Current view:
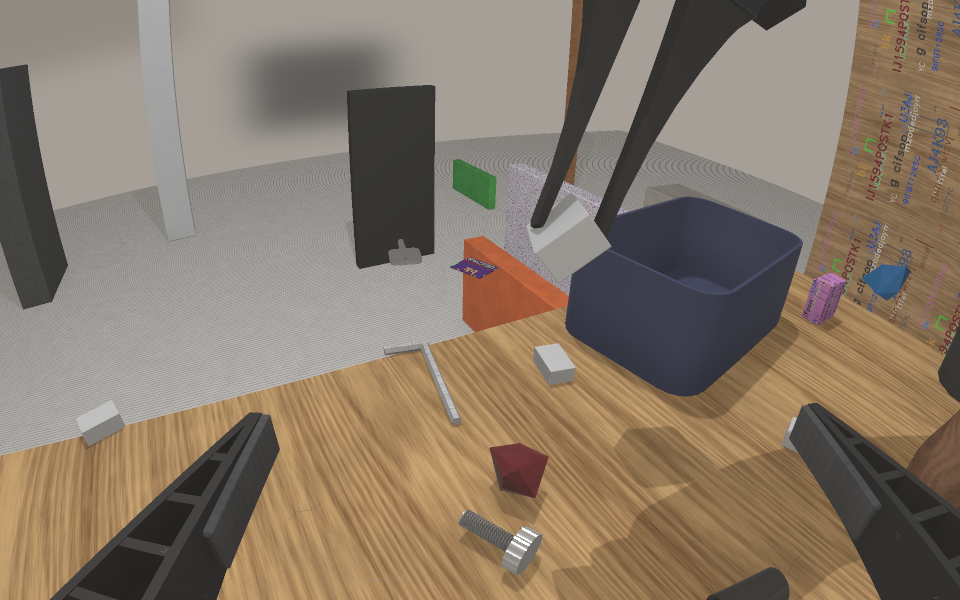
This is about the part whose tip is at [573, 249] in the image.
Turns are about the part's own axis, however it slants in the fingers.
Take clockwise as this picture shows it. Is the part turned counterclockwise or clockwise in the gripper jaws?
Clockwise
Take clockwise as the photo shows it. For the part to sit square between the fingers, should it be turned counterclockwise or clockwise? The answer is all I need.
Counterclockwise
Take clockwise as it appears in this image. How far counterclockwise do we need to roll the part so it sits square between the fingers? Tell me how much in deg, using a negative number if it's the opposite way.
+27
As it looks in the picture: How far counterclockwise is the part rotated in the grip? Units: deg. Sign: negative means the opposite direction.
-27
